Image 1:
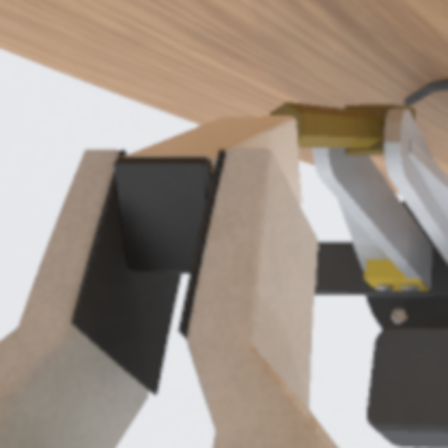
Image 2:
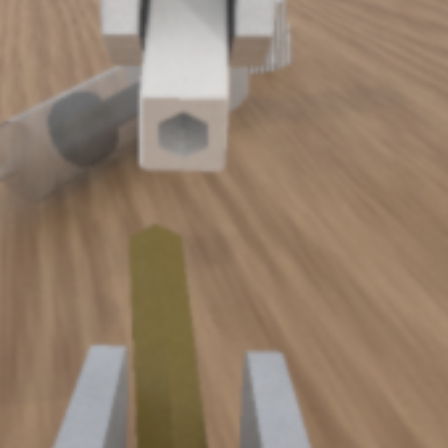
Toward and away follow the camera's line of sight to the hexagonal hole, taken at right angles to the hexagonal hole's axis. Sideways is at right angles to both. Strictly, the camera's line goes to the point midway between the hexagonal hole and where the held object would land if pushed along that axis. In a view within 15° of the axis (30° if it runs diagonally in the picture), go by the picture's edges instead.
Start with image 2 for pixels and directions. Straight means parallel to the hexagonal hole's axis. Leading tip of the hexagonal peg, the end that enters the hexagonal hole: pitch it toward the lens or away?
Toward the lens

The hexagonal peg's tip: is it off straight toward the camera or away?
Away, by 11°.

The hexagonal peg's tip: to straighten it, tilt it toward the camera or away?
Toward, by 11°.

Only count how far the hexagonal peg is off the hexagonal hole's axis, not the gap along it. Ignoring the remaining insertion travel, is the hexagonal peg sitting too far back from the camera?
Yes.

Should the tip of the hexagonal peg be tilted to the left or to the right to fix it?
The tip should be tilted to the right.

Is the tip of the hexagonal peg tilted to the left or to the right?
The tip is tilted to the left.

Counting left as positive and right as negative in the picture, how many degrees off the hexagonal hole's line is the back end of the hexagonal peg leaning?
-5°

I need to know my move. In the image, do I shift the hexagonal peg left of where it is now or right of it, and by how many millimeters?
Right of it, 2.9 mm

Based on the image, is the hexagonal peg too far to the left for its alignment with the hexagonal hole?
Yes
